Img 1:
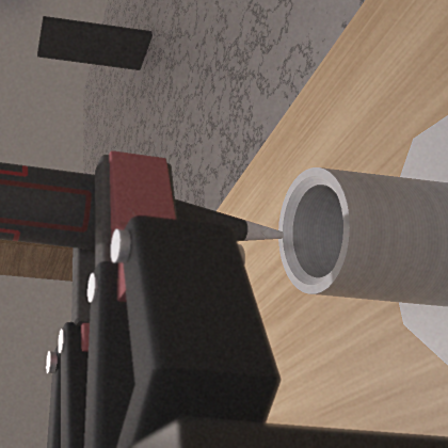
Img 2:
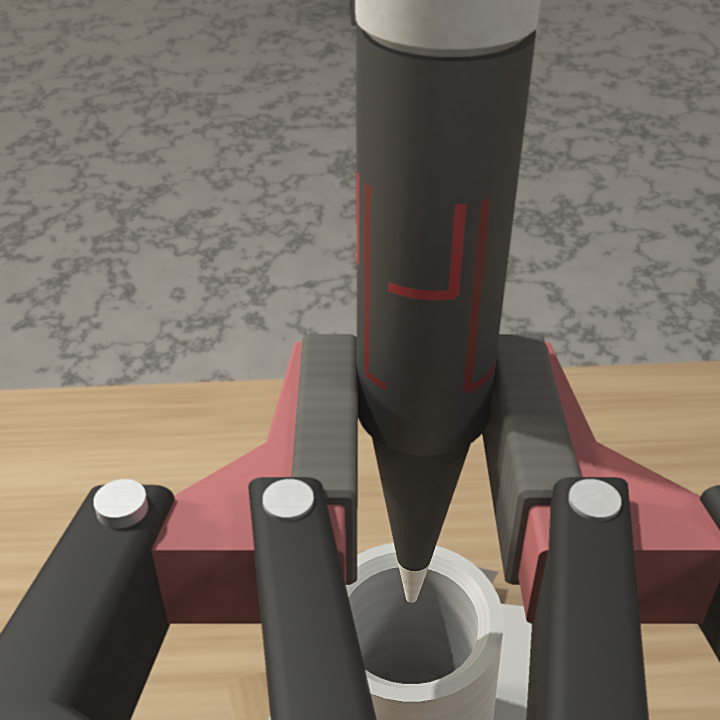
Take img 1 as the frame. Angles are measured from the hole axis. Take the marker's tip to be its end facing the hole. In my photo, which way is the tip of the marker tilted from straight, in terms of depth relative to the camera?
Away from the camera
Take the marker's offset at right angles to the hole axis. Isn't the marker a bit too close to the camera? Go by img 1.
Yes
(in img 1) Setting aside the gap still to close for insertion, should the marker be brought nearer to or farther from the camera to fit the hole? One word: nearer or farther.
farther
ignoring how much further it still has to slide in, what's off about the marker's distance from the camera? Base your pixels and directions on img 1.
it's too close
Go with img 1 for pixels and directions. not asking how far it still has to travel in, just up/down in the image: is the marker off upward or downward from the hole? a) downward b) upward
a
